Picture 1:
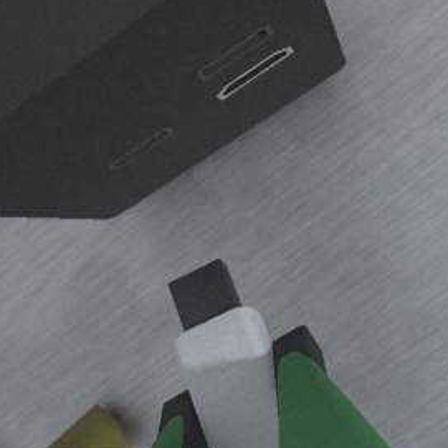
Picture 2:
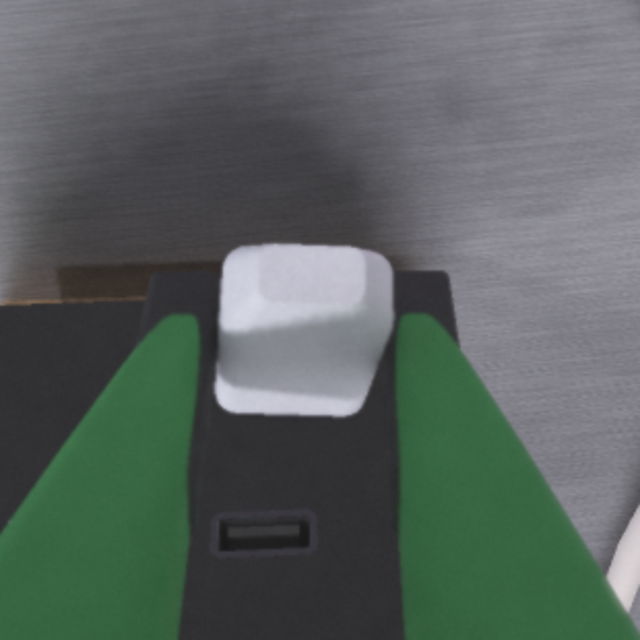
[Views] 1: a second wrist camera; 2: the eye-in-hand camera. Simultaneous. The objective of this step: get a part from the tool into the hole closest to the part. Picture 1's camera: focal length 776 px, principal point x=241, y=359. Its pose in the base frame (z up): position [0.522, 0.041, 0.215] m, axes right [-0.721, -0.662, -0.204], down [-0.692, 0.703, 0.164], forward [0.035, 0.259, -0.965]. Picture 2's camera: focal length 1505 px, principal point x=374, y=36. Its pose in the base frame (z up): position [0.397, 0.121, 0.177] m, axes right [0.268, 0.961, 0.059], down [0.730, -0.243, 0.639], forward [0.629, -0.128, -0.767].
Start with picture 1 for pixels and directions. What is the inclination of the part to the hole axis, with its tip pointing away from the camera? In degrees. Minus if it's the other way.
20

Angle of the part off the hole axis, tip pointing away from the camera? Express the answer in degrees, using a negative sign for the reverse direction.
20

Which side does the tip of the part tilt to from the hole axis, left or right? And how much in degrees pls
9° right

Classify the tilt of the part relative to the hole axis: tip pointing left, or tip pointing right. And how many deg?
9° right

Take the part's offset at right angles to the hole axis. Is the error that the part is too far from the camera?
Yes

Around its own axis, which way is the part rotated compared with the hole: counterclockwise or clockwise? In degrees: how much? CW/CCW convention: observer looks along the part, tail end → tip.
2° clockwise
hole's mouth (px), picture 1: x=141, y=148
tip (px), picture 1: x=196, y=273
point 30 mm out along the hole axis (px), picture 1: x=217, y=280
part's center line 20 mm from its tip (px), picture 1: x=229, y=362
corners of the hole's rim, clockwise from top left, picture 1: x=112, y=164, x=163, y=129, x=170, y=132, x=120, y=166
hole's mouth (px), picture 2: x=263, y=533
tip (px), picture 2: x=285, y=401
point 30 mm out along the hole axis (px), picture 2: x=256, y=396
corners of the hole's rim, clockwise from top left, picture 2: x=218, y=519, x=309, y=515, x=310, y=547, x=217, y=551
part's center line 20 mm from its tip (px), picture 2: x=295, y=353
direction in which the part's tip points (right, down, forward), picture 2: [-0.11, 0.49, 0.87]
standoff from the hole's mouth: 26.5 mm
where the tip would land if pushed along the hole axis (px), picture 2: x=288, y=521
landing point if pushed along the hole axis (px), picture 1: x=130, y=158

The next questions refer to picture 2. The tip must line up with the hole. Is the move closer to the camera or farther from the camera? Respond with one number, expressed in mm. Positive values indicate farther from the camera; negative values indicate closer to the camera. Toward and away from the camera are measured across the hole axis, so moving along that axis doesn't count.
-1.6

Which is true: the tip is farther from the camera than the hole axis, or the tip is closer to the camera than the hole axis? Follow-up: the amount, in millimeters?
1.6 mm farther

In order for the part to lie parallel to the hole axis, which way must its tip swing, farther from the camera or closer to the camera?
closer
